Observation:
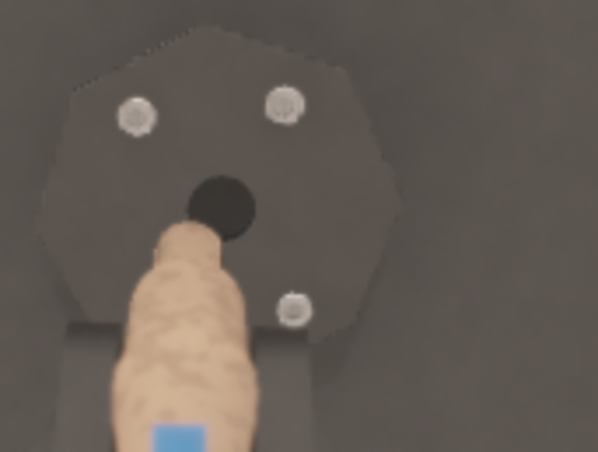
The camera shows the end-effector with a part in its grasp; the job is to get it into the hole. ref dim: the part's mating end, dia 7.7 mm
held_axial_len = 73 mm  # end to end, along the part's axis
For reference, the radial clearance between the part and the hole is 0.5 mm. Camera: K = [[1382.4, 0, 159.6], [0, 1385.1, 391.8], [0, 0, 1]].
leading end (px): (189, 253)
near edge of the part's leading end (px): (189, 221)
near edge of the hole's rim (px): (221, 175)
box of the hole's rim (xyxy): [187, 175, 255, 241]
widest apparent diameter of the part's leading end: 67 px
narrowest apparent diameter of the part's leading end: 63 px
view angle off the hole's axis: 17 deg
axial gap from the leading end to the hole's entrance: 21.2 mm
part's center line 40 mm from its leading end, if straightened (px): (184, 401)
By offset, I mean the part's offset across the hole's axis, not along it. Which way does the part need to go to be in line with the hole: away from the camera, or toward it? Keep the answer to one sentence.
It needs to go away from the camera.
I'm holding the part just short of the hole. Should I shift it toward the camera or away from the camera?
I should shift it away from the camera.
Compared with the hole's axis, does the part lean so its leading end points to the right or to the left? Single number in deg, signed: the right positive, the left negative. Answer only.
0
